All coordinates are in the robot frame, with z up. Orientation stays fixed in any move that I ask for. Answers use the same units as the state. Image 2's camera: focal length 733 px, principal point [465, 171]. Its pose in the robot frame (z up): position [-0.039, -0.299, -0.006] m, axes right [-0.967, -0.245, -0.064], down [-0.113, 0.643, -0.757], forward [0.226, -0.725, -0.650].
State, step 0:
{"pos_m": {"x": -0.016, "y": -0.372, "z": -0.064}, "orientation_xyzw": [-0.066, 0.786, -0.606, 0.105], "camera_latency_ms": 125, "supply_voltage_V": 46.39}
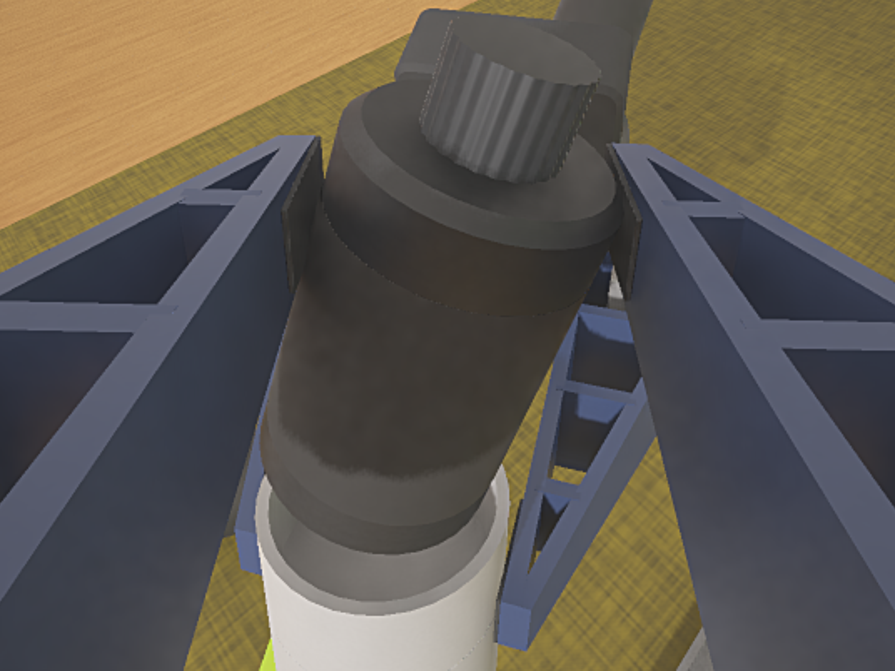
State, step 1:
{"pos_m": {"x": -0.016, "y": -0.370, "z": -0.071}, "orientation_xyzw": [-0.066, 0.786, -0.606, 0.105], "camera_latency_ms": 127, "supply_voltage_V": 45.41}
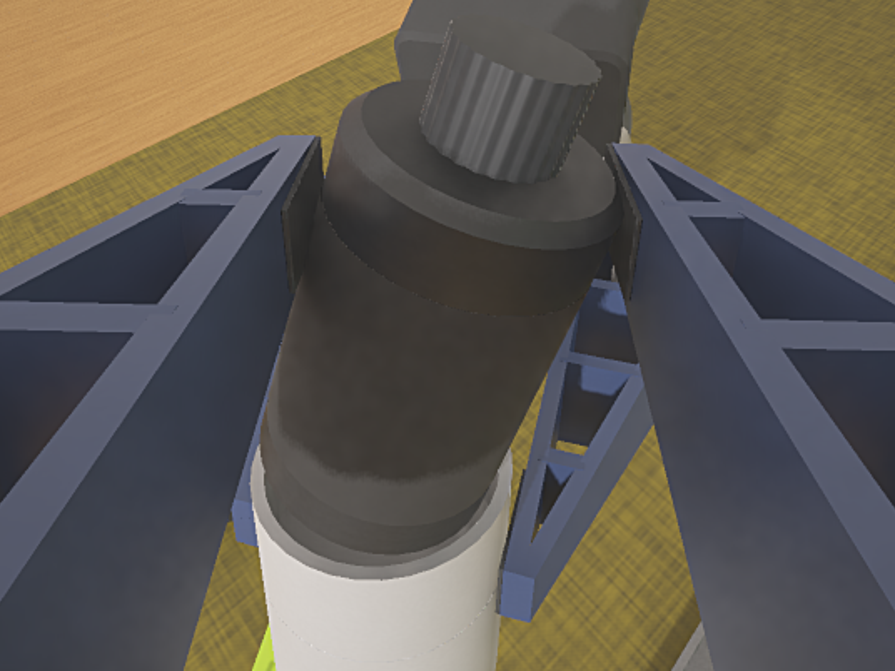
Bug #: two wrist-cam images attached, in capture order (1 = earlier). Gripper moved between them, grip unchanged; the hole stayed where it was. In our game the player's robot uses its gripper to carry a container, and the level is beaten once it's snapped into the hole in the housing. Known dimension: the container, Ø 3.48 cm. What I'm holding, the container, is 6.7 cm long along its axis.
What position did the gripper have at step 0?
{"x": -0.016, "y": -0.372, "z": -0.064}
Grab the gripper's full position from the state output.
{"x": -0.016, "y": -0.370, "z": -0.071}
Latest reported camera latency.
127 ms
